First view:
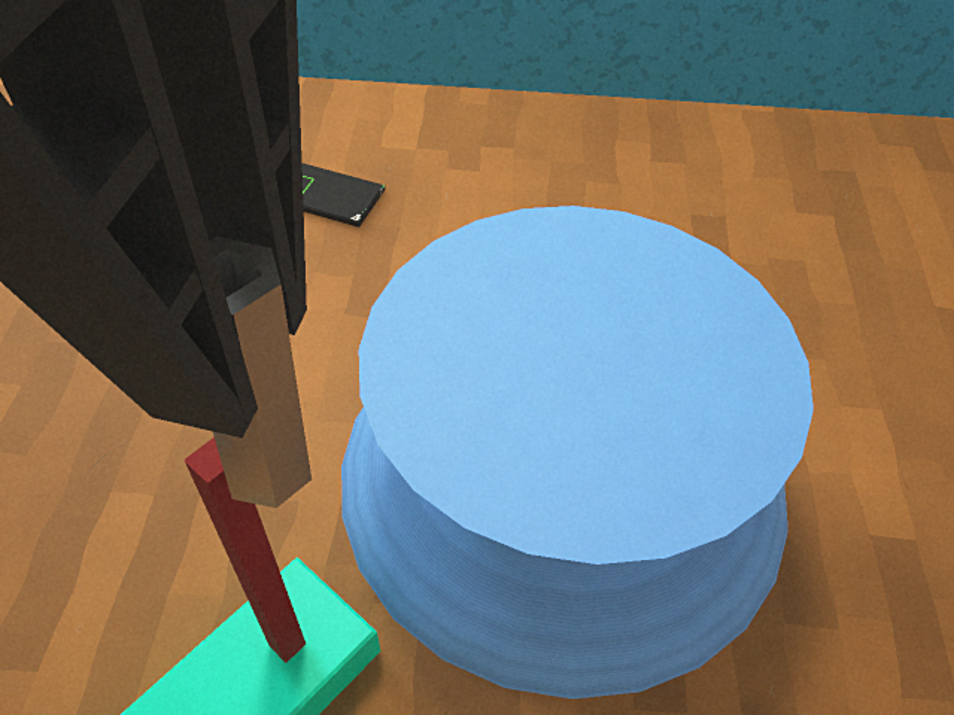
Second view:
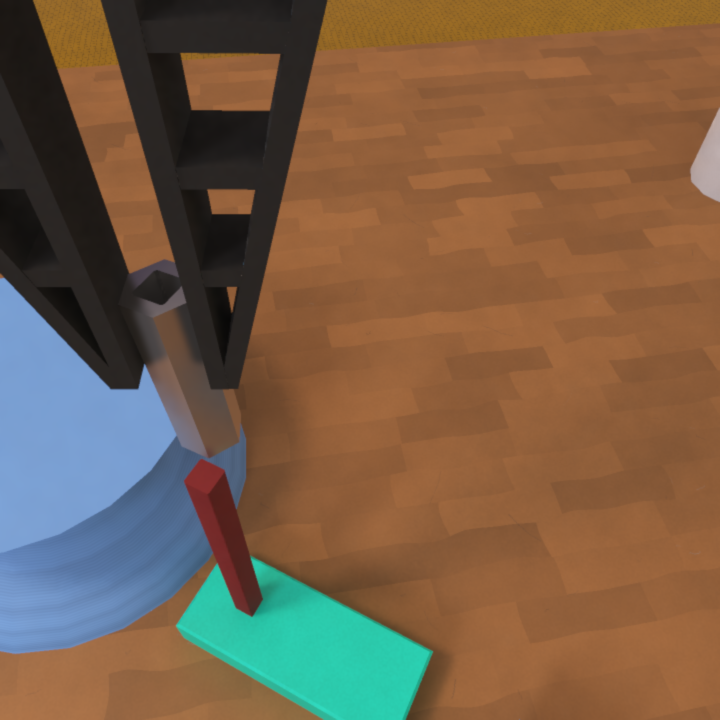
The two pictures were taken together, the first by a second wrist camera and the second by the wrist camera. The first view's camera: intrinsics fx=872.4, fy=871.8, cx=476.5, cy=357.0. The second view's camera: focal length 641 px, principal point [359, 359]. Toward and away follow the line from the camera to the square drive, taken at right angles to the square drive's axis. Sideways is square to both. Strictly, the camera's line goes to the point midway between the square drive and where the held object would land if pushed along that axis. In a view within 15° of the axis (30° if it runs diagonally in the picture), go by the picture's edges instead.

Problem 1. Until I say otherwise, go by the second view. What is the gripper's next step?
Swing the held adapter's back end 2° right and 3° to the near side, pivoting on its bottom. Move the held adapter 4.4 mm left and 9.3 mm to the near side. Then guide it straight on.
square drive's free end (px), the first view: [211, 459]
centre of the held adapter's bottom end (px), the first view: [268, 471]
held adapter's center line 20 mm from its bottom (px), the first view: [251, 392]
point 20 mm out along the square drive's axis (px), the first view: [180, 384]
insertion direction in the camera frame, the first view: [-0.02, 0.63, 0.78]
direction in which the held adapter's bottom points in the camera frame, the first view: [-0.05, 0.66, 0.75]
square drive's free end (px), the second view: [204, 476]
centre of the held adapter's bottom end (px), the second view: [212, 431]
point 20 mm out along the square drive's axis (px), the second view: [185, 423]
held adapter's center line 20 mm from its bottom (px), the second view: [190, 373]
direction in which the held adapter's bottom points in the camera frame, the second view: [0.03, 0.65, 0.76]
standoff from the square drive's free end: 1.2 mm
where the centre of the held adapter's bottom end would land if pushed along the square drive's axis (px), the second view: [213, 434]
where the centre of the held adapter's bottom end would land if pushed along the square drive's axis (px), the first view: [270, 475]
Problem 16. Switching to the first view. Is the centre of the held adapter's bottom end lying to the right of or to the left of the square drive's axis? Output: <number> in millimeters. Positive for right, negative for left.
7.6
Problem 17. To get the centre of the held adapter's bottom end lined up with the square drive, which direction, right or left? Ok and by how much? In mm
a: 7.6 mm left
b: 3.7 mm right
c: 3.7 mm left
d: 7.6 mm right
a
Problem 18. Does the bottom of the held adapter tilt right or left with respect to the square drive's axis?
left
